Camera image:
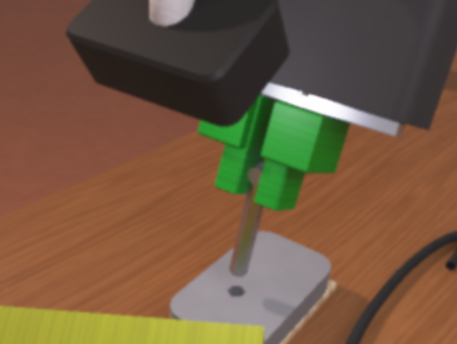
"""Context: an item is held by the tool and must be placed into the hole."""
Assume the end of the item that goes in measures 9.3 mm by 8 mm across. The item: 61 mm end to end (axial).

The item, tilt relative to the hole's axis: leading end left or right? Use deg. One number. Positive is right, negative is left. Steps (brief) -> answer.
Leading end at [237, 272]
50 mm back along its center line: [258, 186]
If it were straight, that would be at [243, 187]
The difference has a component of 14.9 px right
At about 2.23 px/mm, that's 14.9 / 2.23 = 6.7 mm
Its tail end leans asin(6.7 / 50) = 8° that way, so its leading end points left
Answer: -8

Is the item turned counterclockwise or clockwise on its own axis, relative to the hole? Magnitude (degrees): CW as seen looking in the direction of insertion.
Hard to tell from this view: somewhere between 20 deg clockwise and 13 deg counterclockwise. A closer look or another angle would help.

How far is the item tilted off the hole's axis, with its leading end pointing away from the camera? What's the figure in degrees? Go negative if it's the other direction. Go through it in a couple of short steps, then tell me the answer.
If it were straight, the item would be seen about 50° from end-on
It's seen about 53° from end-on
Its tail end leans 53 - 50 = 3° farther from the camera, so its leading end points closer to the camera
Answer: -3
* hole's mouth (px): [236, 291]
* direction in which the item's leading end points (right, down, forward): [-0.25, 0.80, 0.55]
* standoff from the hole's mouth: 11.9 mm
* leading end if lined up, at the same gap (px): [237, 273]
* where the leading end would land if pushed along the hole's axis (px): [236, 290]
